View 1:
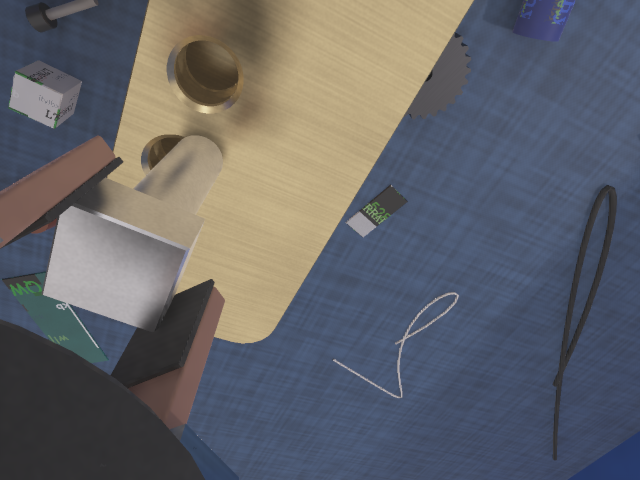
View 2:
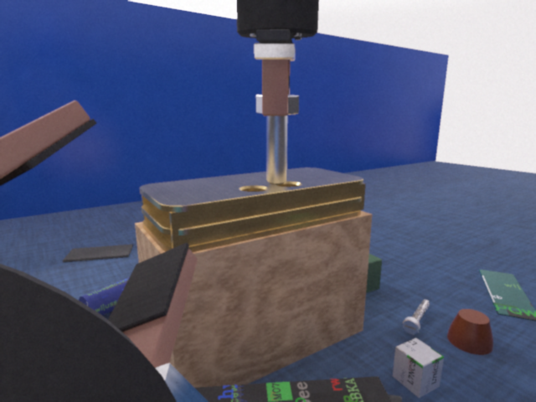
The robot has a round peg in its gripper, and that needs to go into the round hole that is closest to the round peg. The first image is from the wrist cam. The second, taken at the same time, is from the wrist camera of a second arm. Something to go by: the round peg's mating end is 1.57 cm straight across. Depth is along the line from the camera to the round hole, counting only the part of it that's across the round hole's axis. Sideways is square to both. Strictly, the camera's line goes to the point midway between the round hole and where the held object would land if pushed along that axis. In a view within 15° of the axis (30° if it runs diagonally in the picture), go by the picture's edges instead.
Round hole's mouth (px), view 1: (175, 166)
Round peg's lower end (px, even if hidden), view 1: (200, 157)
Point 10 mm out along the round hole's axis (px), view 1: (168, 180)
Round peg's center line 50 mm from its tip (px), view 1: (145, 229)
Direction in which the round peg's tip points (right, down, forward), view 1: [0.00, -0.49, 0.87]
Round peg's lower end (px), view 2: (276, 182)
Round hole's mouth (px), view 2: (288, 184)
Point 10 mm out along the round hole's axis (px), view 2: (288, 171)
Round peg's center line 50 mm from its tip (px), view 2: (277, 119)
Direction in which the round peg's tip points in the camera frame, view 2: [0.00, 0.93, 0.36]
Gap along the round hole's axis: 0.8 mm
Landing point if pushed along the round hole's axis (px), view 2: (276, 183)
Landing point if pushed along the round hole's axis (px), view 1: (200, 156)
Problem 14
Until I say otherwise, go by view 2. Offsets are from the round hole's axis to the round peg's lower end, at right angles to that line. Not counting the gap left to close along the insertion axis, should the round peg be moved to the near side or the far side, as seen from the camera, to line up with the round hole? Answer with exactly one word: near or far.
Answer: near
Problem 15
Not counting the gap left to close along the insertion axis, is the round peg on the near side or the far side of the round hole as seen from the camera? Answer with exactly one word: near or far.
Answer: far
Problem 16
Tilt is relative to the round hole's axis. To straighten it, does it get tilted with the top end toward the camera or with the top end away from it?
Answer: Top away
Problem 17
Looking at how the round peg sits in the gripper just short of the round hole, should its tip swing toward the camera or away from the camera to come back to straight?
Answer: Its tip should swing 6° toward the camera.
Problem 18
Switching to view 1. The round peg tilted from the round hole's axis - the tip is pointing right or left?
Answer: Right
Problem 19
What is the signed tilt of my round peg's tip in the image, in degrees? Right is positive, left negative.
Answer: 6°
